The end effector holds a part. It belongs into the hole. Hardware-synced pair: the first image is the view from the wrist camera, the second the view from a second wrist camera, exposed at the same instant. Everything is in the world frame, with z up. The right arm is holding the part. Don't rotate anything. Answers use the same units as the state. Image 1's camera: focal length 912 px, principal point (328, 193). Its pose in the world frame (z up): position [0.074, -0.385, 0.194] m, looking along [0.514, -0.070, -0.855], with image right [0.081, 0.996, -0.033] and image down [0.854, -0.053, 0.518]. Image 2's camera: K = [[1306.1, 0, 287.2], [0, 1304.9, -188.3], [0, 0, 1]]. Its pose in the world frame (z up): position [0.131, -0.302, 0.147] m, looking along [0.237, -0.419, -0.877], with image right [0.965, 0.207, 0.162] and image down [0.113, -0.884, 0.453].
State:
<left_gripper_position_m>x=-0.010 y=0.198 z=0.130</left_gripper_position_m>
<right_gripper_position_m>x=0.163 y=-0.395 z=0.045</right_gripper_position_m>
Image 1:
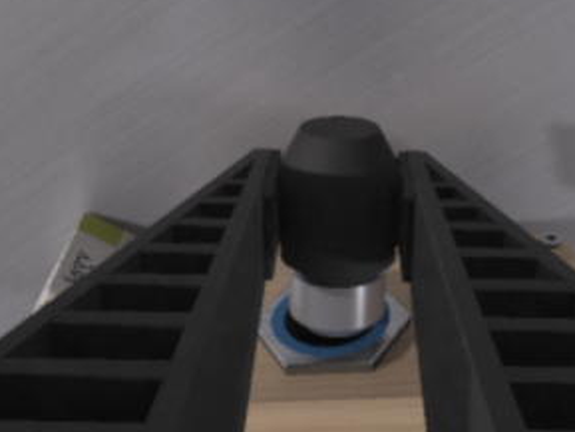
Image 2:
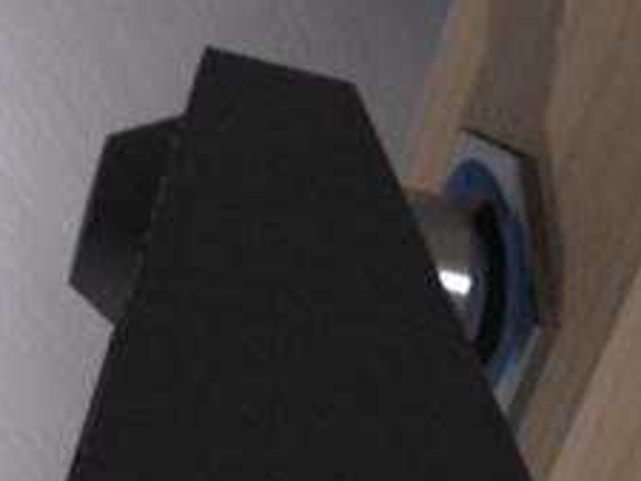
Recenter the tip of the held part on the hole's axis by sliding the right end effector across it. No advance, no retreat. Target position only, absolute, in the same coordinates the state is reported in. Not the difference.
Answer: x=0.163 y=-0.397 z=0.041
